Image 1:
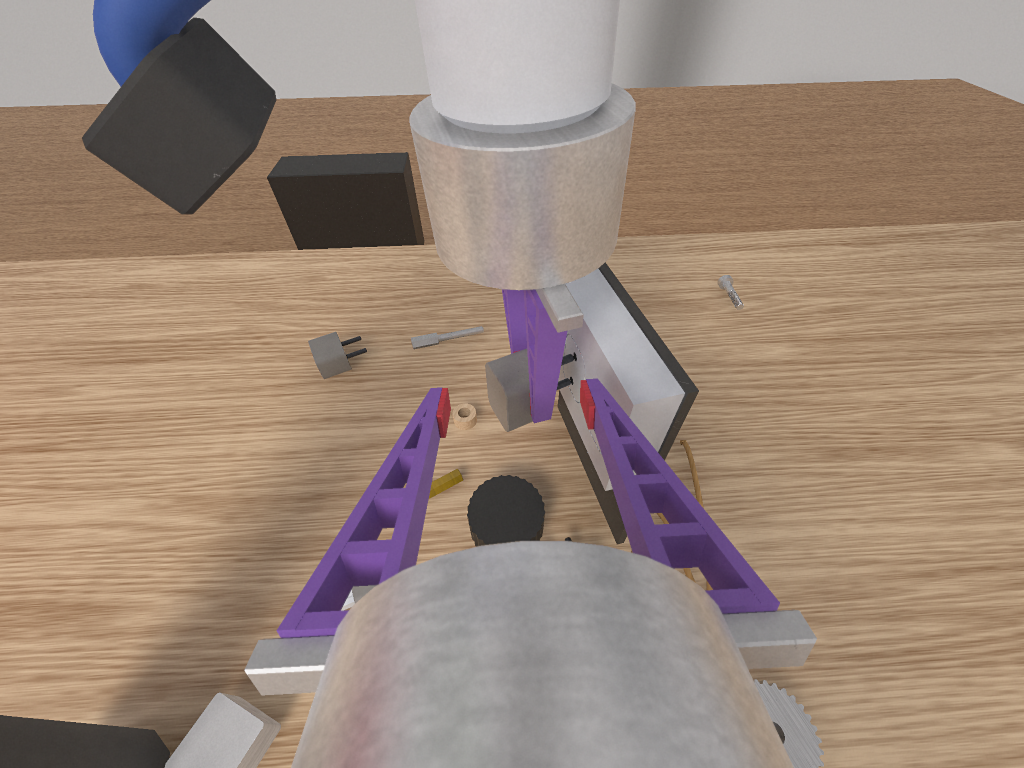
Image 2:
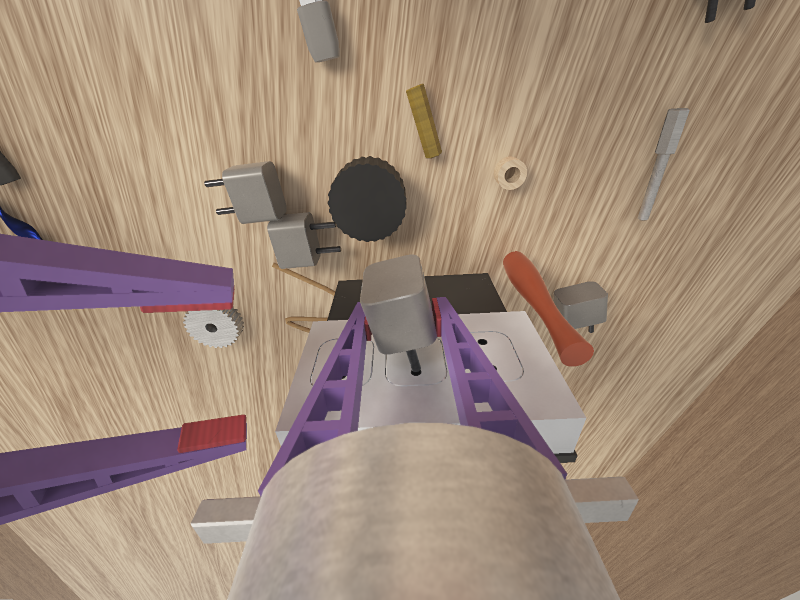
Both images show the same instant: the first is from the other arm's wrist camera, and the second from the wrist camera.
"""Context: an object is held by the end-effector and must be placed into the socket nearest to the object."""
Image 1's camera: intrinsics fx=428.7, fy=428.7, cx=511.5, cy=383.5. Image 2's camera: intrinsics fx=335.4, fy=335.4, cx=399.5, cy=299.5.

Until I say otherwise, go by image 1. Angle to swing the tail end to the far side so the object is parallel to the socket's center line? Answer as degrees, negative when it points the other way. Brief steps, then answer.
If it were straight, the object would be seen about 73° from end-on
It's seen about 66° from end-on
Its tail end leans 73 - 66 = 7° to the near side, so its tip points to the far side
=> 7
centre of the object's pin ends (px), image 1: (570, 369)
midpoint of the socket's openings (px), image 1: (573, 369)
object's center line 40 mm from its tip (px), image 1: (504, 395)
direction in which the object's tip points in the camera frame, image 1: [0.90, -0.34, 0.28]
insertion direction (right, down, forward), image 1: [0.97, -0.20, 0.16]
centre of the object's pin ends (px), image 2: (415, 355)
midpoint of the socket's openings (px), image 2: (415, 357)
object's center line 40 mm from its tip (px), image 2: (394, 286)
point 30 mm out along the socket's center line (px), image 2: (413, 306)
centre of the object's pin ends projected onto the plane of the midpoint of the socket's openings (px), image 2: (415, 357)
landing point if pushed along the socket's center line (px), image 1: (573, 369)
